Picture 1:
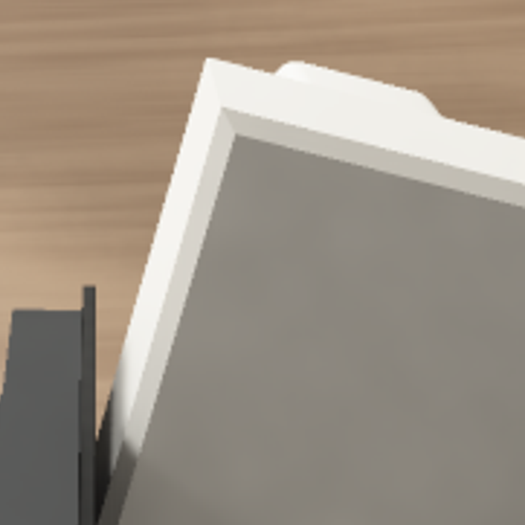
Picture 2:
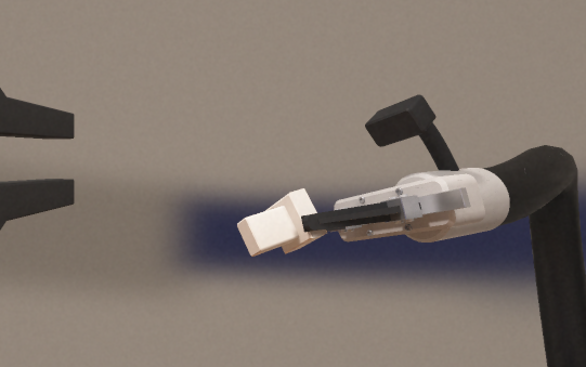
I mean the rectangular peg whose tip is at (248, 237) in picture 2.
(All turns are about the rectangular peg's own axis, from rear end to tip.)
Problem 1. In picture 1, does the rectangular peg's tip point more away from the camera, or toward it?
away
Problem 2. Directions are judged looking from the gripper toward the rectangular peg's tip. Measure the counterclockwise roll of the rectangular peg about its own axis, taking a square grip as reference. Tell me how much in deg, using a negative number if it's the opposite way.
-14
